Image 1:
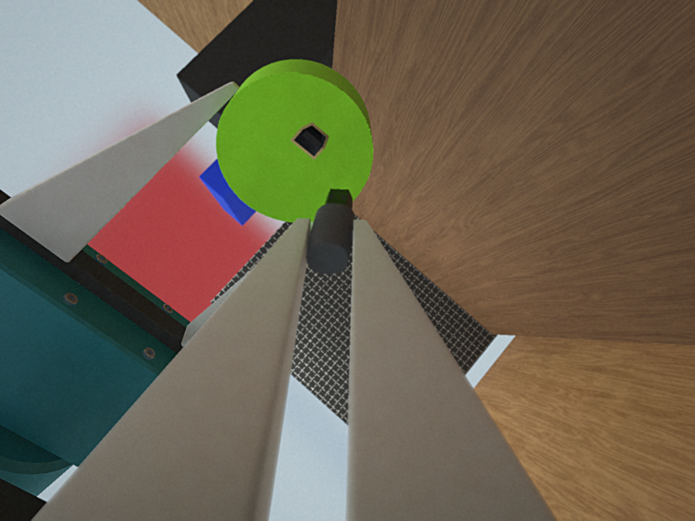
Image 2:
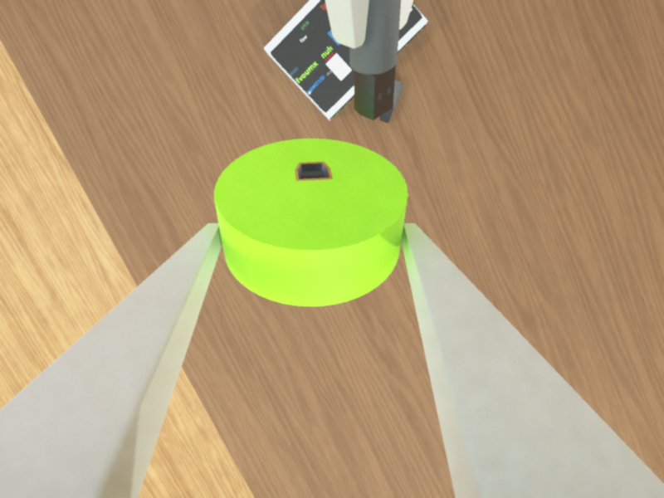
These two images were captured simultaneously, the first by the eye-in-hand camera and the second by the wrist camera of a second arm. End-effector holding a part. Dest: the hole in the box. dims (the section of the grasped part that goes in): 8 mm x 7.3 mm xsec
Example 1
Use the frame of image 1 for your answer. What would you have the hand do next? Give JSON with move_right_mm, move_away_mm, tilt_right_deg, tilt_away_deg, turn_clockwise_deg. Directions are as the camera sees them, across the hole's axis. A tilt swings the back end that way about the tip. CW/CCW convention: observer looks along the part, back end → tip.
{"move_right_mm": -10.6, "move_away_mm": -11.0, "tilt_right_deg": 5, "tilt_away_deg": -1, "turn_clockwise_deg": 41}
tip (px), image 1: (339, 199)
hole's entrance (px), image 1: (311, 139)
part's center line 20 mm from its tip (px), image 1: (332, 232)
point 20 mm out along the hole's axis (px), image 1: (307, 163)
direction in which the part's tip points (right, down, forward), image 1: [0.08, -0.54, 0.84]
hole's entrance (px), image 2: (312, 170)
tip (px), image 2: (372, 110)
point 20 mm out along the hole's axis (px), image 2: (312, 104)
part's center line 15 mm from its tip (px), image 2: (373, 51)
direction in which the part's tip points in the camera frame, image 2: [0.03, 0.70, 0.71]
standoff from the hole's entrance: 19.2 mm
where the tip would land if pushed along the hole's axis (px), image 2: (366, 173)
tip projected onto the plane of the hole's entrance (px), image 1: (340, 174)
